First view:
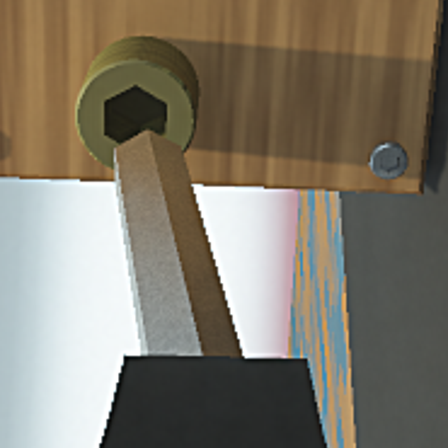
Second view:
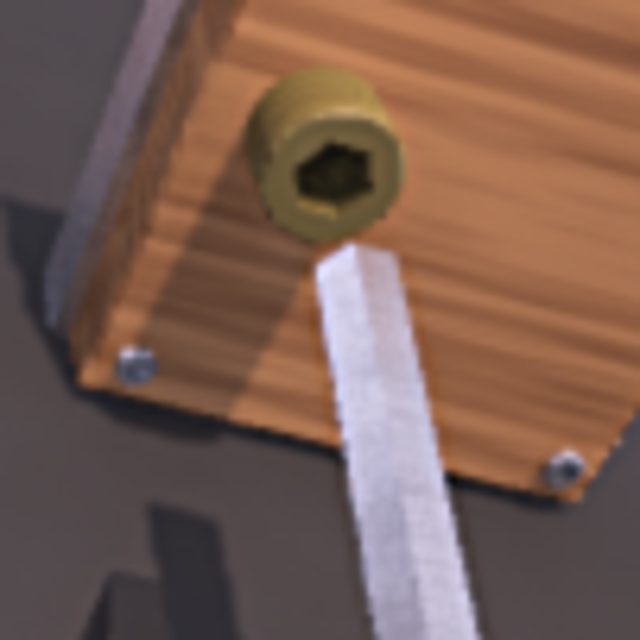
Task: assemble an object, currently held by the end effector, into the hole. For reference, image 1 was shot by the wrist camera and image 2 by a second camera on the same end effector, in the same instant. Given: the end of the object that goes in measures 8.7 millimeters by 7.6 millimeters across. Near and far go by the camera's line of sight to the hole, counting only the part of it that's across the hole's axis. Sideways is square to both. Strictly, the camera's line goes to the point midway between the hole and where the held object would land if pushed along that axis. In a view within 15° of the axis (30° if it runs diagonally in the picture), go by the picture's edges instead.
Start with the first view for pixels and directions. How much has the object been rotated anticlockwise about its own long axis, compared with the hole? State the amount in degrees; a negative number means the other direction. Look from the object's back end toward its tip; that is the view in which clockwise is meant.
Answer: 1
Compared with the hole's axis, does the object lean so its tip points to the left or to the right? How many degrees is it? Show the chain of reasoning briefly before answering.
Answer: Tip at [147, 163]
30 mm back along its center line: [175, 290]
If it were straight, that would be at [123, 284]
The difference has a component of 53.1 px to the right
At about 10.97 px/mm, that's 53.1 / 10.97 = 4.8 mm
Its back end leans asin(4.8 / 30) = 9° that way, so its tip points to the left
=> 9° left
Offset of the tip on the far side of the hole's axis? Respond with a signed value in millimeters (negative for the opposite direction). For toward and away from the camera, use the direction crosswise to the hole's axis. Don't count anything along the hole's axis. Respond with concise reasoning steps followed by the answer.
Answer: The first view: tip at [147, 163], hole at [135, 119]
The second view: tip at [356, 274], hole at [333, 179]
Let g be the gap along the axis, d the offset away from the first view's camera, and s the offset to the right in the first view
s ≈ 2.6 mm
In the first view it looks 4.5 mm out along the axis: 0.34 g + 0.94 d - 0.02 s = 4.5
In the second view it looks 9.5 mm out along the axis: 0.49 g - 0.72 d + 0.48 s = 9.5
Solving: g = 15.6 mm, d = -0.8 mm
=> -0.8
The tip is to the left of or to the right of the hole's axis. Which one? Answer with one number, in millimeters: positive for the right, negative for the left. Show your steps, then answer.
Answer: Tip at [147, 163], hole at [135, 119]
Gap along the axis ≈ 15.6 mm
Pushed straight in, it lands at [156, 117]
Its miss has a component of 20.4 px to the right
Scale that way ≈ 7.94 px/mm
Offset = 20.4 / 7.94 = 2.6 mm
=> 2.6
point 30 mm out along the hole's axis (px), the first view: [111, 215]
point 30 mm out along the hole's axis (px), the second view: [398, 327]
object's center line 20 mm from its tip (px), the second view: [381, 410]
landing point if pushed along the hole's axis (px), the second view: [325, 202]
